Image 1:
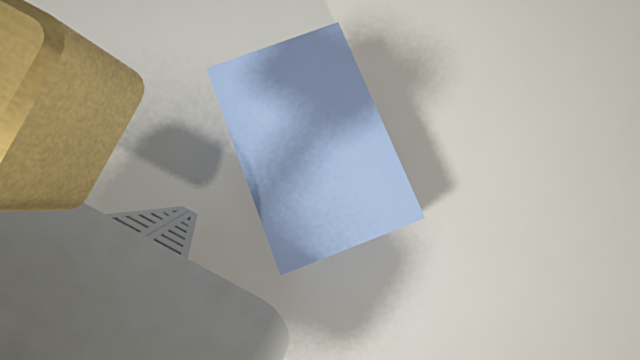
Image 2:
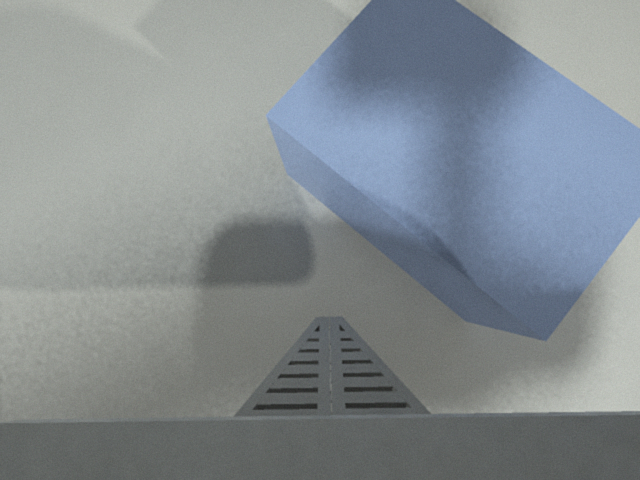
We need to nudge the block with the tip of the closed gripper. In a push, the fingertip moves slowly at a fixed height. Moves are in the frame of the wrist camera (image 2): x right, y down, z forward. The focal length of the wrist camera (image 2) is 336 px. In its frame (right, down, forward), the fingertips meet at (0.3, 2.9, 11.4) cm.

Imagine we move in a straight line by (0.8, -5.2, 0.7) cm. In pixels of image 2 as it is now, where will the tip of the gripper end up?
(351, 176)

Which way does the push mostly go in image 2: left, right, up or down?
up

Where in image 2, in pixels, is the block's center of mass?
(439, 168)

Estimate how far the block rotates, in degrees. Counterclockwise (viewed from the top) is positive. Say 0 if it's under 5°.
-12
